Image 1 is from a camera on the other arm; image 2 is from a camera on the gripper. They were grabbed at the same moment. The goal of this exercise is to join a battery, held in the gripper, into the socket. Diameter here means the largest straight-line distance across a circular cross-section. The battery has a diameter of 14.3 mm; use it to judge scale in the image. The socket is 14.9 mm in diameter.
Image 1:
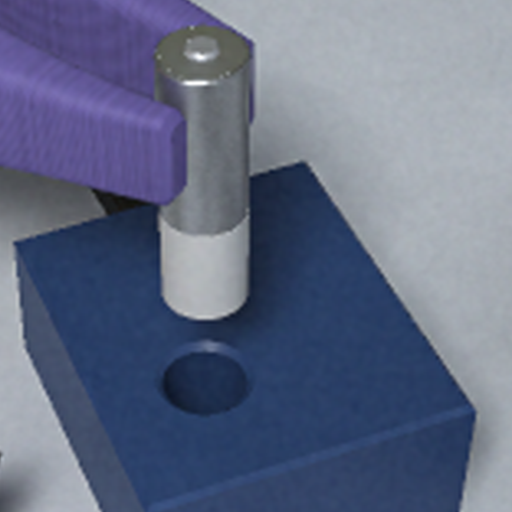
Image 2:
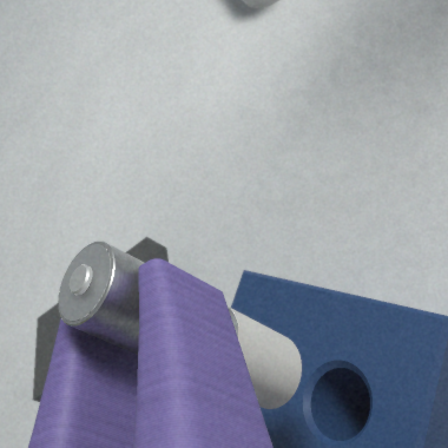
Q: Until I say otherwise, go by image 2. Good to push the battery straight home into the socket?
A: Yes. It's lined up and straight, so push it straight in.
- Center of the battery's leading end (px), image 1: (205, 290)
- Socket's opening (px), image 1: (204, 377)
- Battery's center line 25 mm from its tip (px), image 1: (203, 179)
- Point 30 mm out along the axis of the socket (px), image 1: (204, 256)
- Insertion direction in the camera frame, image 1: [0.04, 0.70, 0.72]
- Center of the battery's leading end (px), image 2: (273, 371)
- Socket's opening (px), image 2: (336, 401)
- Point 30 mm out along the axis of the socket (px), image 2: (247, 358)
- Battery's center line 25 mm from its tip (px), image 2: (188, 330)
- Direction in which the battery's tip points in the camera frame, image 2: [0.72, 0.50, 0.48]
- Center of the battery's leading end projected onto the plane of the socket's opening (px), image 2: (335, 401)
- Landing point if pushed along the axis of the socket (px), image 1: (205, 377)
